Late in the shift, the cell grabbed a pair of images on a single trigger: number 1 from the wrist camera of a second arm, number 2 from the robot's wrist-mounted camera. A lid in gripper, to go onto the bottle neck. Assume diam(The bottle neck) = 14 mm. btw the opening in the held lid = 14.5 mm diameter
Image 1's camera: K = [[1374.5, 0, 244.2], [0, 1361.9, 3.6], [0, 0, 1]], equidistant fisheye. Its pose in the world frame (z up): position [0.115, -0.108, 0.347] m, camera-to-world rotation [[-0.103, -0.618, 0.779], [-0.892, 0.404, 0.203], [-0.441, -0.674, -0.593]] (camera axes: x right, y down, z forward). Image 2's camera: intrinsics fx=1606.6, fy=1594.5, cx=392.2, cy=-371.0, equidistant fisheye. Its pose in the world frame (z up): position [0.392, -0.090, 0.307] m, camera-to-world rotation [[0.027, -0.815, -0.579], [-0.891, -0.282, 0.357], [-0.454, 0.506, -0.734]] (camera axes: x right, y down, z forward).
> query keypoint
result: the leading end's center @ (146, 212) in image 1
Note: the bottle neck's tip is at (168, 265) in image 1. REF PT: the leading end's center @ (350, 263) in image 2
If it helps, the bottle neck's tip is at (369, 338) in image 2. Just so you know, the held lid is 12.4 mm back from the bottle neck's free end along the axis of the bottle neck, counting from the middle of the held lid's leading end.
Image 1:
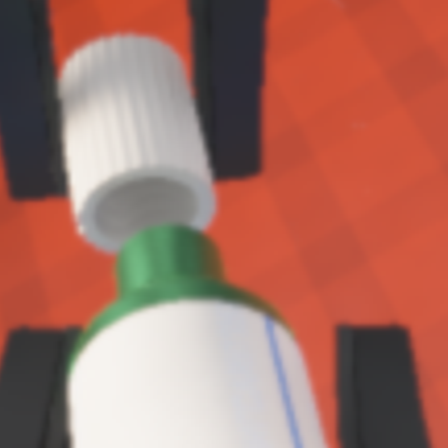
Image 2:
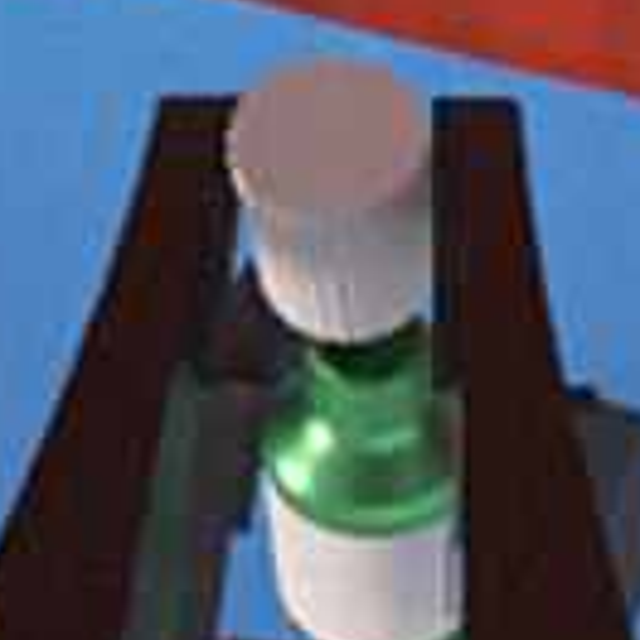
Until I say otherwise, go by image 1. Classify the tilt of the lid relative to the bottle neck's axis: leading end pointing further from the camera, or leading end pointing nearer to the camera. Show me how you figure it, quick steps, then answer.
Leading end at (146, 212)
20 mm back along its center line: (127, 109)
If it were straight, that would be at (135, 130)
The difference has a component of 23.6 px nearer to the camera
At about 5.62 px/mm, that's 23.6 / 5.62 = 4.2 mm
Its rear end leans asin(4.2 / 20) = 12° that way, so its leading end points further from the camera
Answer: Further

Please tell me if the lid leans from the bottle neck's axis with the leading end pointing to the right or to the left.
Right

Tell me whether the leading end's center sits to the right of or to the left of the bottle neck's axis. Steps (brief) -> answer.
Leading end at (146, 212), bottle neck at (168, 265)
Gap along the axis ≈ 12.4 mm
Pushed straight on, it lands at (155, 270)
Its miss has a component of 14.2 px to the left
Scale that way ≈ 7.81 px/mm
Offset = 14.2 / 7.81 = 1.8 mm
Answer: Left

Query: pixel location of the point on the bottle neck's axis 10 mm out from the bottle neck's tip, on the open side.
(161, 217)

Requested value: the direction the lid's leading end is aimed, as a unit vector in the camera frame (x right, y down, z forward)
[0.19, 0.65, -0.74]

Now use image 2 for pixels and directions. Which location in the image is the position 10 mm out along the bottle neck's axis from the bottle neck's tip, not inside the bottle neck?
(367, 282)

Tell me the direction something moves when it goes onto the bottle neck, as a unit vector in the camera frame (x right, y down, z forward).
[0.01, 0.90, 0.44]

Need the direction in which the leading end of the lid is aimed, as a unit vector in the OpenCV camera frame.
[0.06, 0.79, 0.62]

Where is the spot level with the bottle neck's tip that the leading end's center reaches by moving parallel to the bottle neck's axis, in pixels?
(353, 333)

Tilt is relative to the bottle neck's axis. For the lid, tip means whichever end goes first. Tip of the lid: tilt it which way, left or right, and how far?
3° to the left

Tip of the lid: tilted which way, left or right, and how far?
3° to the right
